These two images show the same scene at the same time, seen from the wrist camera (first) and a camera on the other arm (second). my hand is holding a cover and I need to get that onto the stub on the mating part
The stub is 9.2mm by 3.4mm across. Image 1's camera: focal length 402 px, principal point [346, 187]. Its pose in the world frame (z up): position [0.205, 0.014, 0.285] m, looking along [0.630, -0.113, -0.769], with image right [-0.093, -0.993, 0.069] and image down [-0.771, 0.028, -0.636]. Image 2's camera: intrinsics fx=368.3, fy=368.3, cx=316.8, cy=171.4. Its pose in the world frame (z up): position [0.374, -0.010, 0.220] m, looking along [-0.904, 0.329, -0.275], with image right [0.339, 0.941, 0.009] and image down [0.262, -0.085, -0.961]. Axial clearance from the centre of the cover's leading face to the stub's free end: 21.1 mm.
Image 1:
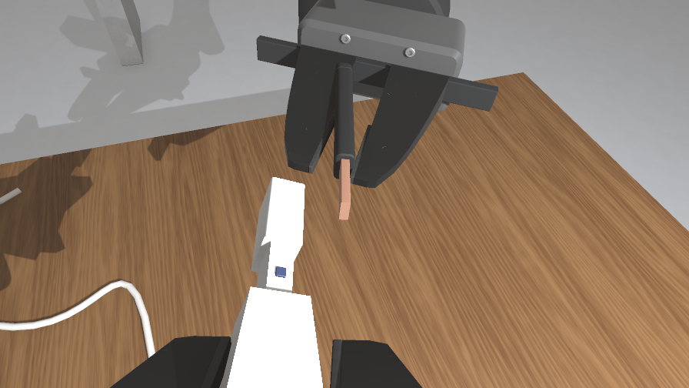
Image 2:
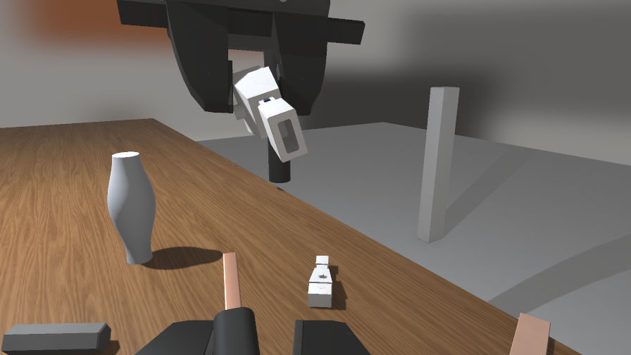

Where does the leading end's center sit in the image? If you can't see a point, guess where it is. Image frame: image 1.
[281, 198]
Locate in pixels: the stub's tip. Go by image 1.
[344, 211]
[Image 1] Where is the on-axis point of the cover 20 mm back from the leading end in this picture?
[275, 262]
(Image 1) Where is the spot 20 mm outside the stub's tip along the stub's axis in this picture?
[345, 258]
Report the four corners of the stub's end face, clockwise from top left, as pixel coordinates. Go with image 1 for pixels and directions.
[341, 202], [350, 202], [348, 219], [338, 219]
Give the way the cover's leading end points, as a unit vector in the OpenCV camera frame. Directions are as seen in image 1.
[-0.05, -0.71, 0.70]
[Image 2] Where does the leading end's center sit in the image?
[288, 136]
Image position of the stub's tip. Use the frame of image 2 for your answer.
[231, 268]
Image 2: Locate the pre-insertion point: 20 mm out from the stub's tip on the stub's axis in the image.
[228, 229]
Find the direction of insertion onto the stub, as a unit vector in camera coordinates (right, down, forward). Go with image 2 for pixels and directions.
[0.25, 0.35, -0.90]
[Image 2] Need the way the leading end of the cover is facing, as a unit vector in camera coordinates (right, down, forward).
[0.29, 0.35, -0.89]
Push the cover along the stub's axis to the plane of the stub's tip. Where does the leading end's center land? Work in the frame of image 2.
[304, 159]
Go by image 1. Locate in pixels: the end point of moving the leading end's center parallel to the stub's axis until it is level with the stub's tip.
[288, 146]
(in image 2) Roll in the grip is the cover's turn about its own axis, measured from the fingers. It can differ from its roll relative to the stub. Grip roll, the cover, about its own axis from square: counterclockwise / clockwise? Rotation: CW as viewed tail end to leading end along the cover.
clockwise
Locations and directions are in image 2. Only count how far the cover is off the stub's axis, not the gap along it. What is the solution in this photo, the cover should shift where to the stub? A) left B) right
A
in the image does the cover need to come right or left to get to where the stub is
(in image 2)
left
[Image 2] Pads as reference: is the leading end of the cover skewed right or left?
right
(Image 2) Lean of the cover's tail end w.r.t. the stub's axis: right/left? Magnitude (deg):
left, 2 degrees
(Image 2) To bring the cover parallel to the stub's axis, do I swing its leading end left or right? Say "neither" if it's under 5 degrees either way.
neither
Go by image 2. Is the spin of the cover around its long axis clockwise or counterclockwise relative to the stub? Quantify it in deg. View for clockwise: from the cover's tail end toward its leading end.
clockwise, 16 degrees
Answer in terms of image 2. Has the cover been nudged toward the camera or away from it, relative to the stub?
Toward it
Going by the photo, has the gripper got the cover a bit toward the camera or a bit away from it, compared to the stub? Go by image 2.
A bit toward the camera, 23 mm.
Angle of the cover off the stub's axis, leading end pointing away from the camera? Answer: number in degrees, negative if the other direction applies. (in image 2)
1
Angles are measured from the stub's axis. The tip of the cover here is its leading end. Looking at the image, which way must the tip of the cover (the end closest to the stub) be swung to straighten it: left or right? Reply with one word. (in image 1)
right
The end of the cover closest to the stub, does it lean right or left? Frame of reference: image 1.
It leans left.
